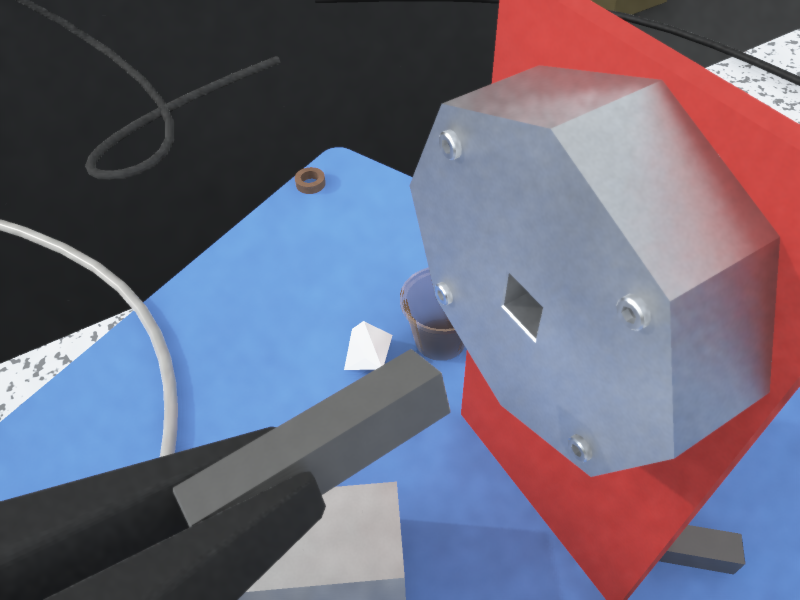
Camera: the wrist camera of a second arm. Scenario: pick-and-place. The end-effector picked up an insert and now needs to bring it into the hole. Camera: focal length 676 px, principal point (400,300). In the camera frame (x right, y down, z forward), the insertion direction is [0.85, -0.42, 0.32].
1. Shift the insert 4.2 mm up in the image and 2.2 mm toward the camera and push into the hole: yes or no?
No. Swing the insert's tail end 2 degrees up in the image, pivoting on its tip. Turn it 19 degrees clockwise, as seen from its tail end. Then make that move, and slide it straight in.
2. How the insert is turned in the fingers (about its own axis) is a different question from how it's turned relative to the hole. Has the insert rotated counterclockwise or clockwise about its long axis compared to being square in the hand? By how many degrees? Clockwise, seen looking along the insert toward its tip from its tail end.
0 degrees
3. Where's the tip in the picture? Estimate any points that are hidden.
(431,379)
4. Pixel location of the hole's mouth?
(521,306)
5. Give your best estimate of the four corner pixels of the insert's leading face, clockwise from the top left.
(412,348), (442,372), (451,412), (422,386)
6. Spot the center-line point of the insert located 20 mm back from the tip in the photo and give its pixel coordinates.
(344,433)
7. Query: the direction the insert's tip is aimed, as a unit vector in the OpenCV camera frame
[0.82, -0.45, 0.35]
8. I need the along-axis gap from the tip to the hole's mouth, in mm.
23.6 mm
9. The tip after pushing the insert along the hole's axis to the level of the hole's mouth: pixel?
(526,327)
